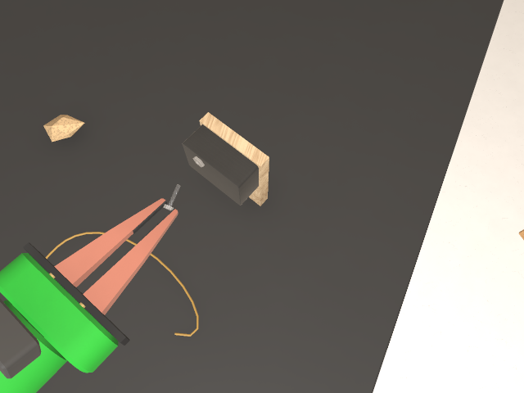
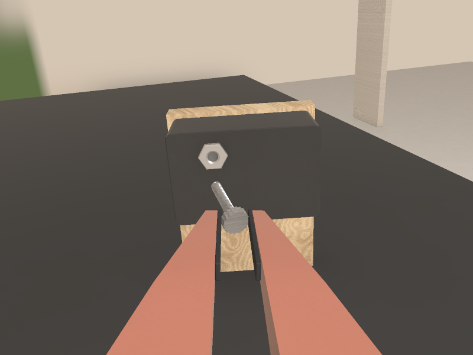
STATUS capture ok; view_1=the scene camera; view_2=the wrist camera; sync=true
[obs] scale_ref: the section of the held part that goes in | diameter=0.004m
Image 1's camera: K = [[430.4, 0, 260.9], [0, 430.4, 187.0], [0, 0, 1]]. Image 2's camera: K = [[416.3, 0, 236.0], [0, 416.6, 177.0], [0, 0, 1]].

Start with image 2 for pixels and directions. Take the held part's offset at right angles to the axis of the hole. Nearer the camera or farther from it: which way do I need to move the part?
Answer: Nearer the camera.
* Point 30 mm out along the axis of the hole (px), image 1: (175, 185)
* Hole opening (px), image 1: (197, 162)
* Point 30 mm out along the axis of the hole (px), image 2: (210, 183)
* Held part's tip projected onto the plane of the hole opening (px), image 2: (217, 161)
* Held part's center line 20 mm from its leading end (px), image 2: (232, 216)
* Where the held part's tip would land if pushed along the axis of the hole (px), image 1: (199, 164)
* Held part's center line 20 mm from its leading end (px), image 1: (169, 205)
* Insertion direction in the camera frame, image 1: [0.64, -0.70, 0.32]
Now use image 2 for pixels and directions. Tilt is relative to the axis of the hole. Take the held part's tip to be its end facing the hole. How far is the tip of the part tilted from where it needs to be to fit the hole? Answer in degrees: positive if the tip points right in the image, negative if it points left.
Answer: -19°
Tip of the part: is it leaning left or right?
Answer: Left.
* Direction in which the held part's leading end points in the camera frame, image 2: [-0.34, -0.52, 0.78]
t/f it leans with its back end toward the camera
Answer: false
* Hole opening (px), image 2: (212, 157)
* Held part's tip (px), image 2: (215, 185)
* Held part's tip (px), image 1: (178, 185)
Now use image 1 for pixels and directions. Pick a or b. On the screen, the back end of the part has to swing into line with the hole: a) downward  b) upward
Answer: b
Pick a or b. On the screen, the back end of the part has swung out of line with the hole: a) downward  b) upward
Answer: a
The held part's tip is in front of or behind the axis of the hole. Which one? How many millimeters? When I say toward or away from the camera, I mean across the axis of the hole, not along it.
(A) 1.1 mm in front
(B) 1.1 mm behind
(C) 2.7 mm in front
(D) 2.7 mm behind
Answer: B
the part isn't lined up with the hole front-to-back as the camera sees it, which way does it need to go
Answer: forward, toward the camera
